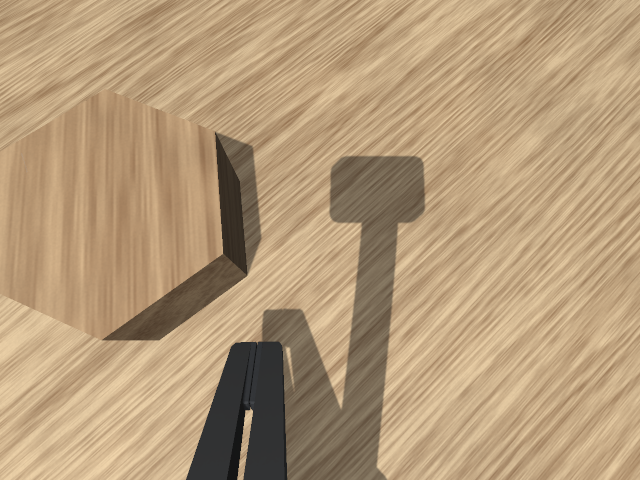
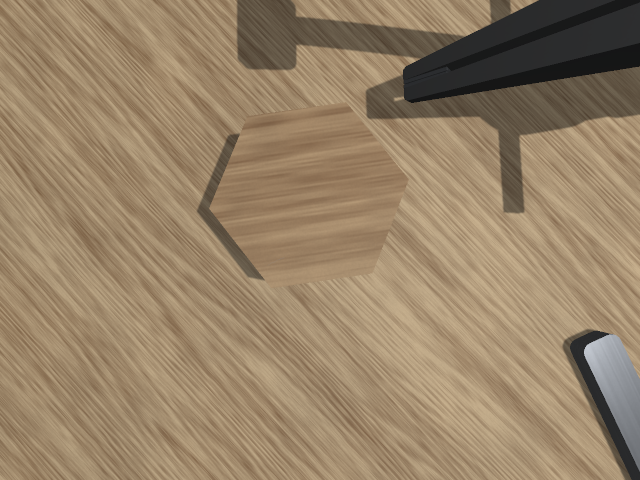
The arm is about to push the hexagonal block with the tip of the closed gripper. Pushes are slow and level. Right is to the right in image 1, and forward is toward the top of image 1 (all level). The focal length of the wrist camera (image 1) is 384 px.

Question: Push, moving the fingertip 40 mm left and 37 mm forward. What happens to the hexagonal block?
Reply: It slides along with almost no turn.
